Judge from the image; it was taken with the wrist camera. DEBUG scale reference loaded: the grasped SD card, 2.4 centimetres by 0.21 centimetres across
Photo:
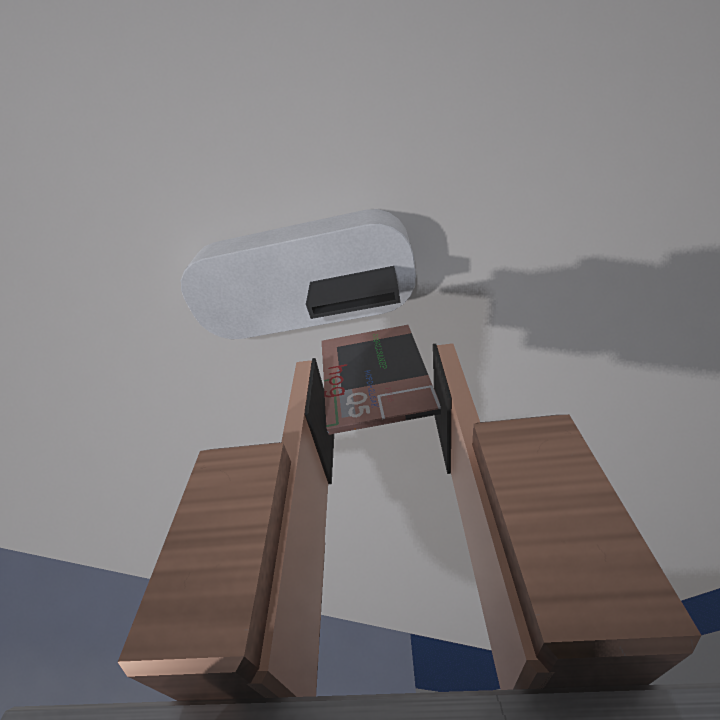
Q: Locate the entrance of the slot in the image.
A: [353, 303]
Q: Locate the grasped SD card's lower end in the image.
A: [365, 335]
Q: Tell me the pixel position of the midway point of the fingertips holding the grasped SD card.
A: [379, 389]
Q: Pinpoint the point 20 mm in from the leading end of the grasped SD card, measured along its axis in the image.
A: [376, 383]
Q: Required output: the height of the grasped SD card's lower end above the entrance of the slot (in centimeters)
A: 1.1
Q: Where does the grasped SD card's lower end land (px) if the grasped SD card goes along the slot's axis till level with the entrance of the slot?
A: [364, 313]
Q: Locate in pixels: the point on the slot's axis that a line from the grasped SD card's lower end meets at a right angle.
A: [353, 325]
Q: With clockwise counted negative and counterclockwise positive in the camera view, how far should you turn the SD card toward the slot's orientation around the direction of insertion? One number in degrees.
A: +3°
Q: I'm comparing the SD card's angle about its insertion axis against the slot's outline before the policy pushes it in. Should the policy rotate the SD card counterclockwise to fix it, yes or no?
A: Yes.
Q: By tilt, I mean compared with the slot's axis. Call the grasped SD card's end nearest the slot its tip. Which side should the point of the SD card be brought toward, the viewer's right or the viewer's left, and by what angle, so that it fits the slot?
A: The viewer's right, 6°
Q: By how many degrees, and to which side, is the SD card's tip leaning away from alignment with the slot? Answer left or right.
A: 6 degrees, left
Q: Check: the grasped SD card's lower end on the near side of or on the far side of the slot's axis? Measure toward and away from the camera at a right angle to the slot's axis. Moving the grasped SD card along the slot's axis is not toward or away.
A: Far side
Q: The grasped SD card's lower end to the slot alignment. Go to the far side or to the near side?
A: Near side
